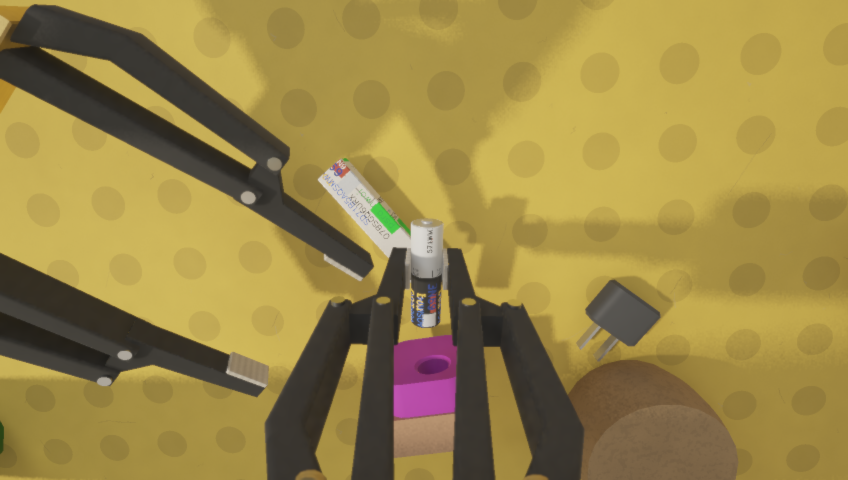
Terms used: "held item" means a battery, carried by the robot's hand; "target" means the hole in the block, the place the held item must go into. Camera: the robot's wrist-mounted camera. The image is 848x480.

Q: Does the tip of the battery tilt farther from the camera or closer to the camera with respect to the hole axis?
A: Farther
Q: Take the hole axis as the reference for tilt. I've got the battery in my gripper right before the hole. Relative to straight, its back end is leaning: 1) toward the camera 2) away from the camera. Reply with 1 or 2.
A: 1
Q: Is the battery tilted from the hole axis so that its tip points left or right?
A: Left
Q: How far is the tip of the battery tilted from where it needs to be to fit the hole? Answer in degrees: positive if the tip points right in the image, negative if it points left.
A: -9°
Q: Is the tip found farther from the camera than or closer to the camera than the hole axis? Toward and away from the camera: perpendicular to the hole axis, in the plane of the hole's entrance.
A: Farther
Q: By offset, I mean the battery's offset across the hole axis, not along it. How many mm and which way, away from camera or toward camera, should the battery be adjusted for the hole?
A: 7.6 mm toward the camera.
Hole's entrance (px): (432, 364)
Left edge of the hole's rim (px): (417, 367)
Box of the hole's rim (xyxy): [417, 356, 448, 372]
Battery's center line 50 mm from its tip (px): (427, 222)
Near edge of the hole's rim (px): (434, 372)
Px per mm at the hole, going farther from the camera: 1.0
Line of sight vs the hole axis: 61 degrees
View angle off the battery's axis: 58 degrees
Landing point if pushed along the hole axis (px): (431, 356)
